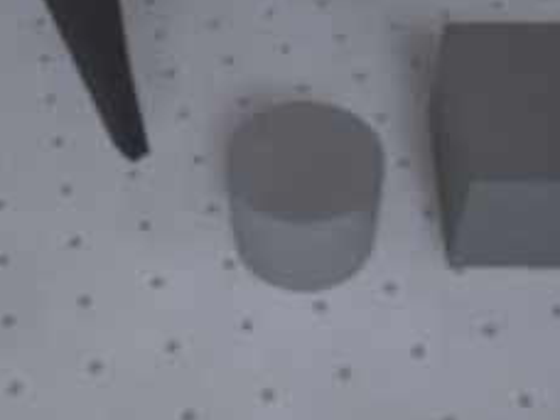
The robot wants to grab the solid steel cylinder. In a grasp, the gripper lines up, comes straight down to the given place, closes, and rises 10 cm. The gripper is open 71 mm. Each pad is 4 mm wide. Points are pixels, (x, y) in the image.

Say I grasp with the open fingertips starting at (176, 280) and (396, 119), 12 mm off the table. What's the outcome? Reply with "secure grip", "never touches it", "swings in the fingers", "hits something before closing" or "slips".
secure grip
